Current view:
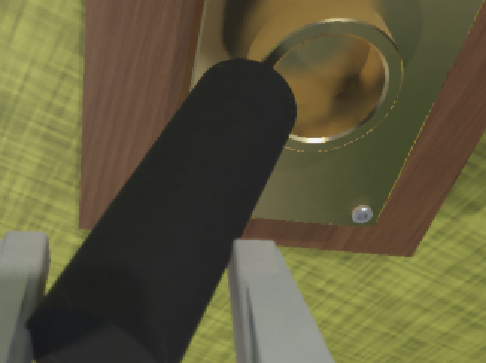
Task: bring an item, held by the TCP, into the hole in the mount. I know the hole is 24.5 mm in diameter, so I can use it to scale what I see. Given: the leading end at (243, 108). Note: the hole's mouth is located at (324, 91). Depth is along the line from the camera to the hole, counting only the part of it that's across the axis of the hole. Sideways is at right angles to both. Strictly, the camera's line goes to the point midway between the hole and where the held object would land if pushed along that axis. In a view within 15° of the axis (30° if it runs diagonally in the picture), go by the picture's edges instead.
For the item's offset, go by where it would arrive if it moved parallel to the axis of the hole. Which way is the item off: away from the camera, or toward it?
toward

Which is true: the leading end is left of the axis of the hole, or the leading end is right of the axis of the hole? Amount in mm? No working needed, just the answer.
Left, 16 mm

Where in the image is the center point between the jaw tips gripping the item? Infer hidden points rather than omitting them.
(138, 250)

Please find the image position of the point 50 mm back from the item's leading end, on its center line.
(149, 267)

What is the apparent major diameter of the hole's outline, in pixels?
125 px

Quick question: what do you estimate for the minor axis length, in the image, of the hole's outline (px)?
97 px

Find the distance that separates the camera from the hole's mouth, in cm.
15.0 cm

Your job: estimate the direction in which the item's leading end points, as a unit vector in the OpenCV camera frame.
[0.41, -0.67, 0.62]

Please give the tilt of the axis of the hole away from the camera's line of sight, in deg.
33°

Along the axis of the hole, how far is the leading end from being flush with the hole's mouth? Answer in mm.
8 mm

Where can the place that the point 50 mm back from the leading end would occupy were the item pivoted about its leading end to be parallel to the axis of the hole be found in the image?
(270, 287)

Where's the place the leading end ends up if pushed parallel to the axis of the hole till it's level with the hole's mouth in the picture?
(240, 88)

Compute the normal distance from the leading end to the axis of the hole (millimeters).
18 mm
